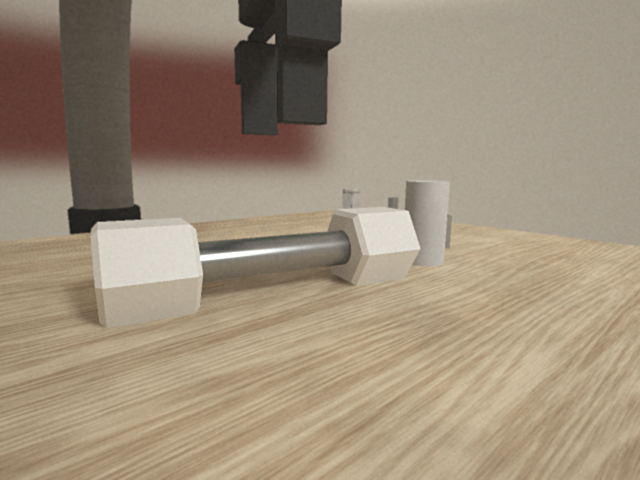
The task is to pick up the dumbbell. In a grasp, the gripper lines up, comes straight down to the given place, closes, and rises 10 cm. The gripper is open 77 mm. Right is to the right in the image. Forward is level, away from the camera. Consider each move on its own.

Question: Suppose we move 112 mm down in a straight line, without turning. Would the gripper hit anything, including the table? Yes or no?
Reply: Yes

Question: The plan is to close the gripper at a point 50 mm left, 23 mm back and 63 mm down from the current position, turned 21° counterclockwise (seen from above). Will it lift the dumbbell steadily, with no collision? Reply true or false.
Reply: false

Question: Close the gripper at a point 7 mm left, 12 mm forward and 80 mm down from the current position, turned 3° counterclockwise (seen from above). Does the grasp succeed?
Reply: Yes

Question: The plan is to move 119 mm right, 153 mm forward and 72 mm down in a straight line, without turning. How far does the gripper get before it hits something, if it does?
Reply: About 141 mm

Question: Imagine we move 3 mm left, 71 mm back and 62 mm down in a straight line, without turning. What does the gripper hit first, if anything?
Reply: Nothing
